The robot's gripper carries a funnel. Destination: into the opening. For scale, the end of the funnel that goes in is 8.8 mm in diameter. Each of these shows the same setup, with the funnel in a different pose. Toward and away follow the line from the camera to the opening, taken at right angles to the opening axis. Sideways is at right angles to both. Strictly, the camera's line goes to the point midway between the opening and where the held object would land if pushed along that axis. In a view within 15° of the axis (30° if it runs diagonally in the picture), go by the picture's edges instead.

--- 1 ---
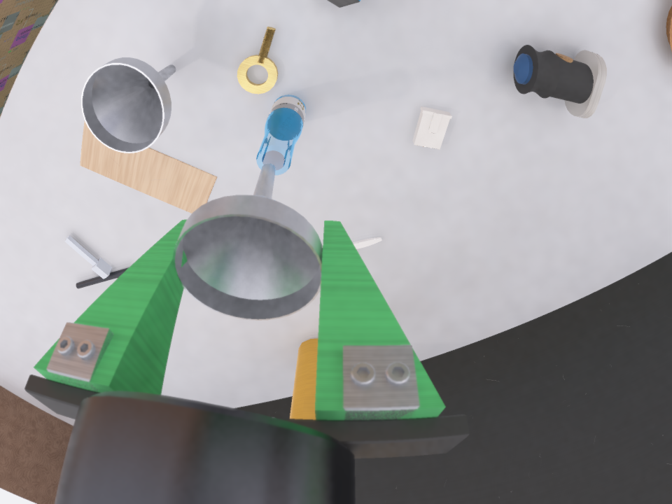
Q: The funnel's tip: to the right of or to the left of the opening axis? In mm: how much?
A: 1.1 mm left
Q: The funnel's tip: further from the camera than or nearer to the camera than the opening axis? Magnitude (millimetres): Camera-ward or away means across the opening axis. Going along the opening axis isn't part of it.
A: 0.9 mm nearer
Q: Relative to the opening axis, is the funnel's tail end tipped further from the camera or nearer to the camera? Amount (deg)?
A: 2 degrees nearer
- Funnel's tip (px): x=268, y=169
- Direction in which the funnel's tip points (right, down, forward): [-0.04, -0.69, 0.73]

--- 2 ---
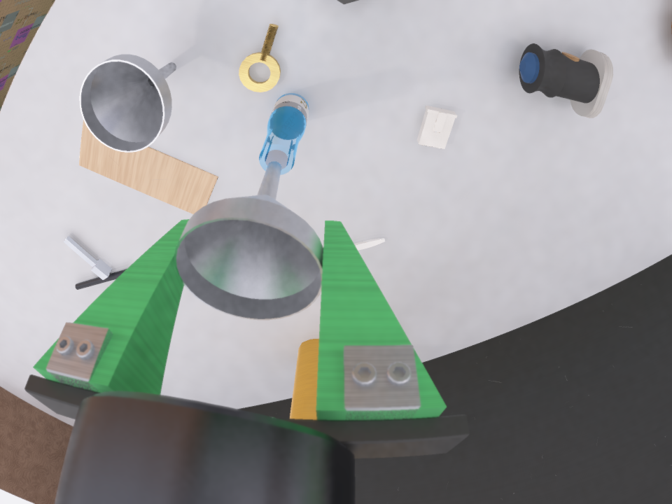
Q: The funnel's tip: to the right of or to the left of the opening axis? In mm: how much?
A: 0.0 mm
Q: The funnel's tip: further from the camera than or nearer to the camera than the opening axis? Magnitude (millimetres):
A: 0.0 mm
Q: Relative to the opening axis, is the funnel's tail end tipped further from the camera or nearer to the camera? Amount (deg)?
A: 0 degrees
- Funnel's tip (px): x=274, y=167
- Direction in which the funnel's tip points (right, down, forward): [0.00, -0.71, 0.71]

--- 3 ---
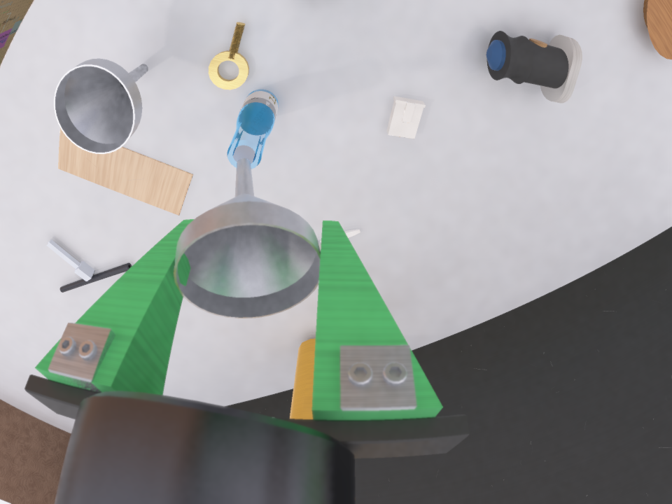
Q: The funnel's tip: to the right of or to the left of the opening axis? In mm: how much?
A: 1.1 mm right
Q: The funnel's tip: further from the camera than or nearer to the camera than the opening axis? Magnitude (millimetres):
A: 2.2 mm nearer
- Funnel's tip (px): x=243, y=164
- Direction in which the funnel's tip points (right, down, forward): [-0.22, -0.74, 0.64]

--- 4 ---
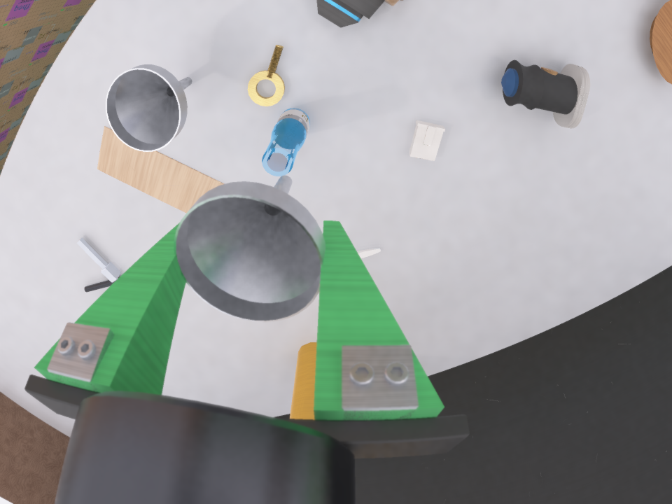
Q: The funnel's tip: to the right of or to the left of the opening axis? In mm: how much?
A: 7.7 mm right
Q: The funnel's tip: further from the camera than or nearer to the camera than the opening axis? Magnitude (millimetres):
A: 5.6 mm nearer
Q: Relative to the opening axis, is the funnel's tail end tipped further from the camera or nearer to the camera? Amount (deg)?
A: 4 degrees nearer
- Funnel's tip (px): x=285, y=181
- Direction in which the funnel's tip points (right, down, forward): [0.06, -0.56, 0.82]

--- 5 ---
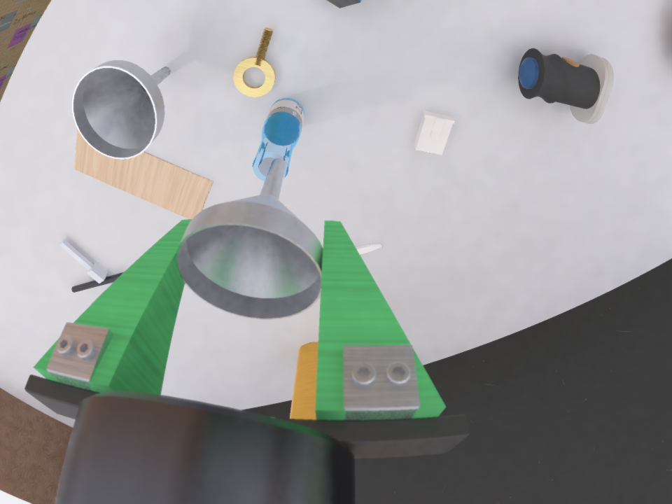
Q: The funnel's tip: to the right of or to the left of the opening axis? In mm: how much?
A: 3.6 mm right
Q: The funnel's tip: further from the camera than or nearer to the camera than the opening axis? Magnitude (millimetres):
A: 4.9 mm nearer
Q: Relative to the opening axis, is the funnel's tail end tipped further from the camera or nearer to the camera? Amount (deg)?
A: 3 degrees further
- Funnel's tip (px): x=278, y=164
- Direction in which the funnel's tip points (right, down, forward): [0.03, -0.73, 0.68]
